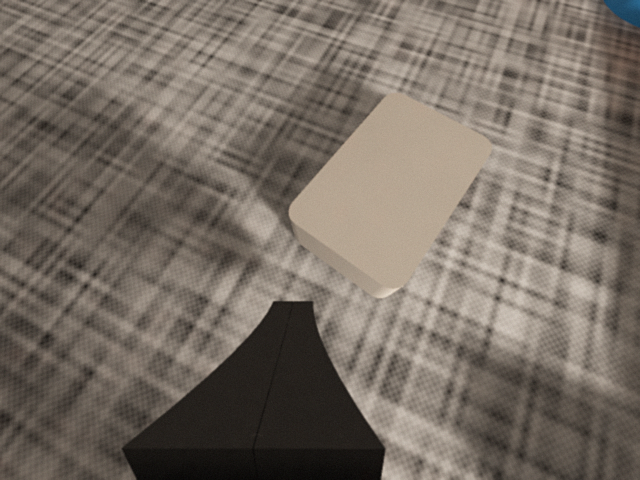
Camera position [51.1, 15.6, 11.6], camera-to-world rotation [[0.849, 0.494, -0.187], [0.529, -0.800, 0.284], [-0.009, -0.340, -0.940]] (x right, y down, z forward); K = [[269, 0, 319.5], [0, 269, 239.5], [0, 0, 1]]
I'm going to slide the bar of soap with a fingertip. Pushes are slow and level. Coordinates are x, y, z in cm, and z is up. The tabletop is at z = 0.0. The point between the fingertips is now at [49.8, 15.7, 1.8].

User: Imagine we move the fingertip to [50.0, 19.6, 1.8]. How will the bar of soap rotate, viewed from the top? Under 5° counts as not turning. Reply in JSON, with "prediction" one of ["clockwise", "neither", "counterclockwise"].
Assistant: {"prediction": "neither"}

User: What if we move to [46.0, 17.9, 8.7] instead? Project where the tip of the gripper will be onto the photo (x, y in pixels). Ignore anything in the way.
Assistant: [129, 33]

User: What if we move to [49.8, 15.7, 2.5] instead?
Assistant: [292, 310]

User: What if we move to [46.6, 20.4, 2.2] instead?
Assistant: [290, 168]
